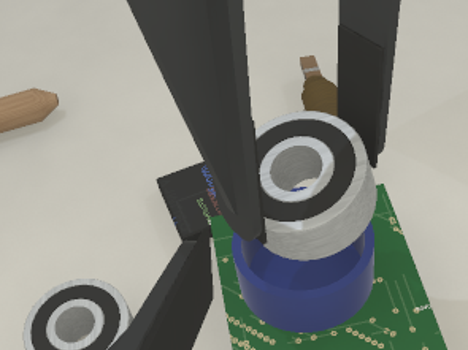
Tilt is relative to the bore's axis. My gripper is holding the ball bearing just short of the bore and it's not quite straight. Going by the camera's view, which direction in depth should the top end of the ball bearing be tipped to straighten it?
Away from the camera
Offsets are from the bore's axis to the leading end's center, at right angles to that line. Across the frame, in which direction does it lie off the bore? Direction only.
right
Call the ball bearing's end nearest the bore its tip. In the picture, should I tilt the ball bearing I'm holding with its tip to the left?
Yes
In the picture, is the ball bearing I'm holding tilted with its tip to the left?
No
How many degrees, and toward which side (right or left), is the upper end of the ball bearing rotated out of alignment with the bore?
11° to the left
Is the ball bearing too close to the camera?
Yes.
